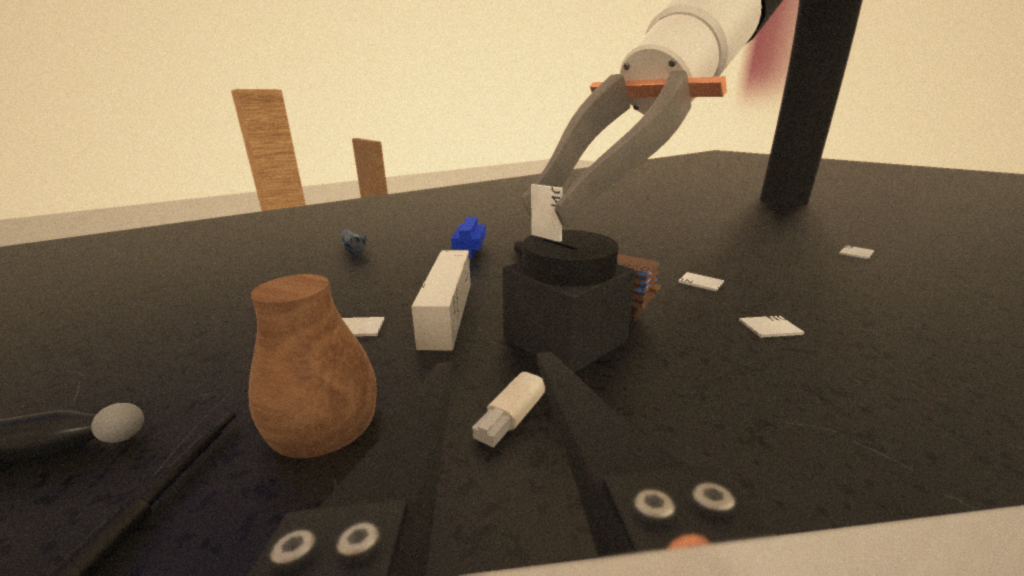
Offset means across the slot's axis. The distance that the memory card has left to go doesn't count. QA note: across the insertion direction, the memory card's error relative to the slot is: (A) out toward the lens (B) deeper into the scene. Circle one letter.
B
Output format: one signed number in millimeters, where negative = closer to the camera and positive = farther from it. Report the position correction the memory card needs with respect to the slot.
-9.6
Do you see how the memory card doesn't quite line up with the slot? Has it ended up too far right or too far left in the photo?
It's ended up too far left.
